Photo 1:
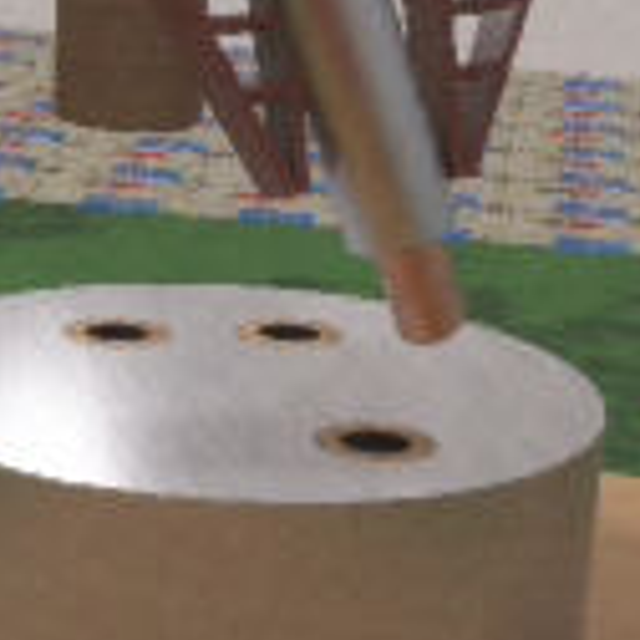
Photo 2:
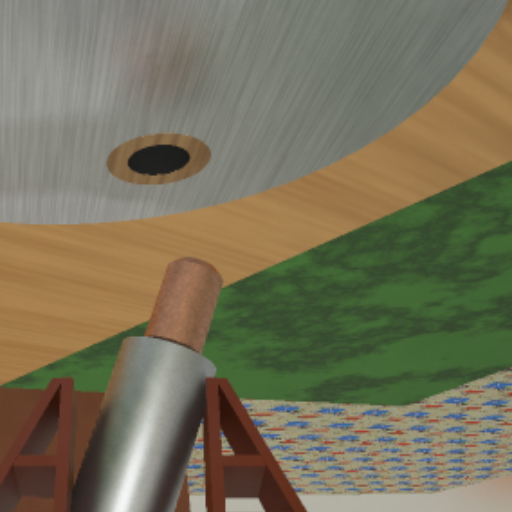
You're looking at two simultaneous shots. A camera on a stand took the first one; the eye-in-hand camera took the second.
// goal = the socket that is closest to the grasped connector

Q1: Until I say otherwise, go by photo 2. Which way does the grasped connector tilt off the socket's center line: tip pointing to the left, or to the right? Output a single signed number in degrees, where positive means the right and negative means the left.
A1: 22

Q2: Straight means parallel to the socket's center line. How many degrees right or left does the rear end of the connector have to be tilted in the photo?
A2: 22° right.

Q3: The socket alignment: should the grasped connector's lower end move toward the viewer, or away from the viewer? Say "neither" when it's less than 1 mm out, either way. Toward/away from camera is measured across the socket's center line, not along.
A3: Toward

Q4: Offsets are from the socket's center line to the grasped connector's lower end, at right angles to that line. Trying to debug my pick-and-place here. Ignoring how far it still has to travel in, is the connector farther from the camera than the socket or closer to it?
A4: Farther

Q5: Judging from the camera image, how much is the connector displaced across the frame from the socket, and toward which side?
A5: 4 mm toward the right

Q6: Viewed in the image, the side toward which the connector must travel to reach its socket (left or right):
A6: Left
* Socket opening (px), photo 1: (375, 442)
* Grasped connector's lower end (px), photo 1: (435, 334)
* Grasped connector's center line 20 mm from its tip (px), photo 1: (387, 182)
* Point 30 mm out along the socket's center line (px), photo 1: (394, 199)
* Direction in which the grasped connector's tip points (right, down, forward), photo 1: [0.29, 0.89, 0.34]
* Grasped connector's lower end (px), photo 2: (197, 266)
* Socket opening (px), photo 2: (158, 160)
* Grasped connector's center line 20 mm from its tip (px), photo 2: (156, 397)
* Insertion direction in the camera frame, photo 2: [-0.08, -0.93, 0.35]
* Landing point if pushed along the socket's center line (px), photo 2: (187, 174)
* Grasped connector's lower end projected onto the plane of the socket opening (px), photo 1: (425, 453)
